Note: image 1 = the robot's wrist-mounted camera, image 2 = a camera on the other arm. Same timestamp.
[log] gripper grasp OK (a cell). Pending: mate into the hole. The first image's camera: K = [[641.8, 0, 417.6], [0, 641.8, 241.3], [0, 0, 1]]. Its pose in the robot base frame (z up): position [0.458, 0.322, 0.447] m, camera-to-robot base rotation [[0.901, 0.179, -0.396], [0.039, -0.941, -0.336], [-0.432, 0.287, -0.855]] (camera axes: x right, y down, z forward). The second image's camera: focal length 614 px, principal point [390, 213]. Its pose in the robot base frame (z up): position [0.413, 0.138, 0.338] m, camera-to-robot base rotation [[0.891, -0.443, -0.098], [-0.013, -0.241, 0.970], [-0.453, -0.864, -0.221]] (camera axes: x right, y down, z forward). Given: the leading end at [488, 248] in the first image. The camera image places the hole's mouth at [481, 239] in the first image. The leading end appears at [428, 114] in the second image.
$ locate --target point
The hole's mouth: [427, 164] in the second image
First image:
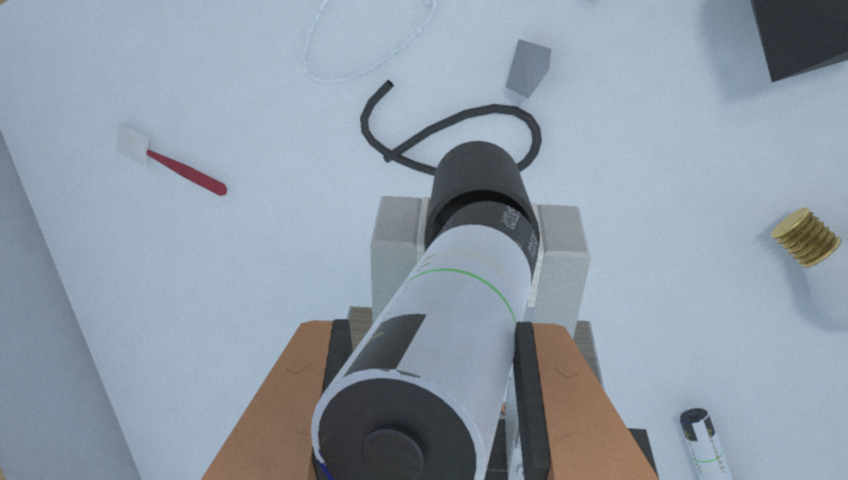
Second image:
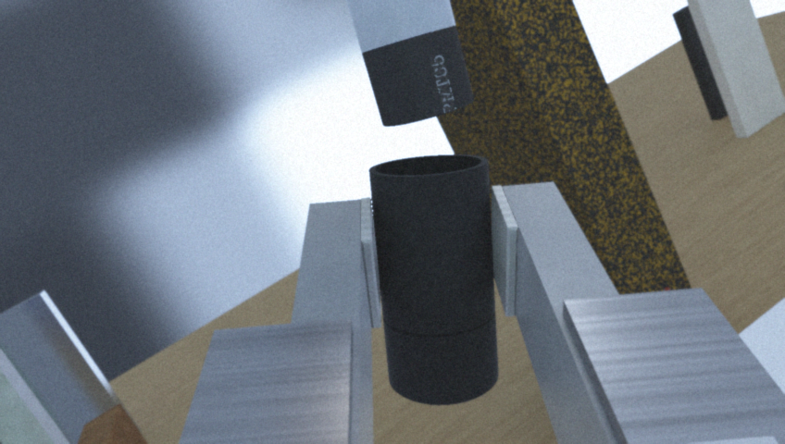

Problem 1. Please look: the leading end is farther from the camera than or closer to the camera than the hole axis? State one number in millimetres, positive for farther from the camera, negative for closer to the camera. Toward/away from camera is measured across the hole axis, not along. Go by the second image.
2
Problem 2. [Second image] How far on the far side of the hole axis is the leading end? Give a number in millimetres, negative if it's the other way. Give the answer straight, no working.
2
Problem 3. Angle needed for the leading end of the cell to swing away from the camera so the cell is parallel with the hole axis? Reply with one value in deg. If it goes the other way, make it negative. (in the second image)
-1
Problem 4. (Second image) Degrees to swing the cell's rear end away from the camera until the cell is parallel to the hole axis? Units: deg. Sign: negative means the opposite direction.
1
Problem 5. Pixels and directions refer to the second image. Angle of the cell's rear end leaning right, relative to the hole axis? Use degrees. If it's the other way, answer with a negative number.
-11
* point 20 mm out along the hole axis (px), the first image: [484, 272]
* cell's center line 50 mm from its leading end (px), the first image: [435, 364]
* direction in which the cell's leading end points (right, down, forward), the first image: [0.25, -0.32, 0.91]
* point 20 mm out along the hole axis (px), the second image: [421, 73]
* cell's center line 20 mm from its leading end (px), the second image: [403, 23]
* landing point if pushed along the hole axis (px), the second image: [431, 162]
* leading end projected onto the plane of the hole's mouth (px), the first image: [487, 231]
